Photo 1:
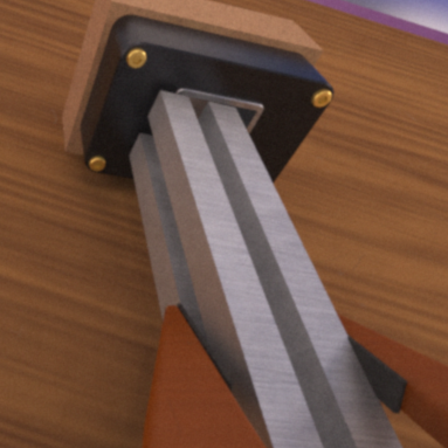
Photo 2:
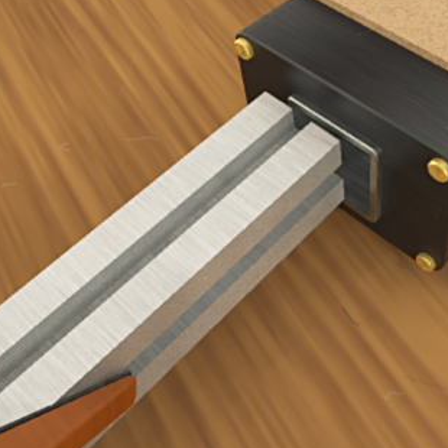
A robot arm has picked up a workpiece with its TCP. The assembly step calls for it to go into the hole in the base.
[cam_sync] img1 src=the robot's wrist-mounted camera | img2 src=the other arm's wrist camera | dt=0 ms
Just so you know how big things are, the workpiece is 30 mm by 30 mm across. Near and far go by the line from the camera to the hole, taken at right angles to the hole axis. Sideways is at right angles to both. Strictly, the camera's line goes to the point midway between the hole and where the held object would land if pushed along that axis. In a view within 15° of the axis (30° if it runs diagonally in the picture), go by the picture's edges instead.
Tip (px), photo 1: (180, 132)
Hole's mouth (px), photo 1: (202, 137)
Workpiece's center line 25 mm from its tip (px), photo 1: (194, 174)
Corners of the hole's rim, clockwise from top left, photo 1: (182, 95), (257, 110), (219, 174), (150, 162)
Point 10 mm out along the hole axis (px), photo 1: (208, 152)
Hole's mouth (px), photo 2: (332, 162)
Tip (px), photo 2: (306, 147)
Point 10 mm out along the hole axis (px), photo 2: (309, 182)
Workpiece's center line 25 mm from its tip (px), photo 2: (248, 198)
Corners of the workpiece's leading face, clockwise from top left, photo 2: (265, 91), (339, 140), (344, 198), (278, 152)
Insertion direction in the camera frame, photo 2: [0.64, -0.61, 0.47]
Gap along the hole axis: 1 mm
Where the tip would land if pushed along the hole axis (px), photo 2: (308, 145)
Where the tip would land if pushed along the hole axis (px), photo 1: (179, 131)
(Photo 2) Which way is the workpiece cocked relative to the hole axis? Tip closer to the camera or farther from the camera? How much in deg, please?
3° closer
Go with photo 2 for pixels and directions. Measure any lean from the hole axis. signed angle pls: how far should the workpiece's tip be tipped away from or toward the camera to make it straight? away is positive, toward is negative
+3°
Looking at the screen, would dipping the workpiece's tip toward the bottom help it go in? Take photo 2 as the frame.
Yes
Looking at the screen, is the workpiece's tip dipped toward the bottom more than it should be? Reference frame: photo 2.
No
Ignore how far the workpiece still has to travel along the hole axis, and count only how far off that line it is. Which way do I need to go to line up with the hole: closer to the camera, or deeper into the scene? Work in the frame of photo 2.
Closer to the camera.
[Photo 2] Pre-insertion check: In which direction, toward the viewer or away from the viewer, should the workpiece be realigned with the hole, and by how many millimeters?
Toward the viewer, 4 mm
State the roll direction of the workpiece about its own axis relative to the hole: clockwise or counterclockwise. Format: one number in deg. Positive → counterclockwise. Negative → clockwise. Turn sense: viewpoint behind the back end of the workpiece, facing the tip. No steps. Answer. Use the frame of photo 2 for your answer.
-1
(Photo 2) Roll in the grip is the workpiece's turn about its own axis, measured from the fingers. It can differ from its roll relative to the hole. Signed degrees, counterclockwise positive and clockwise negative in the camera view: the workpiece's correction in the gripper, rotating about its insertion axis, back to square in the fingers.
14°
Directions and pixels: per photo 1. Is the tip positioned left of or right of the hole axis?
Left
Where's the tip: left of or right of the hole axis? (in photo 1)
Left
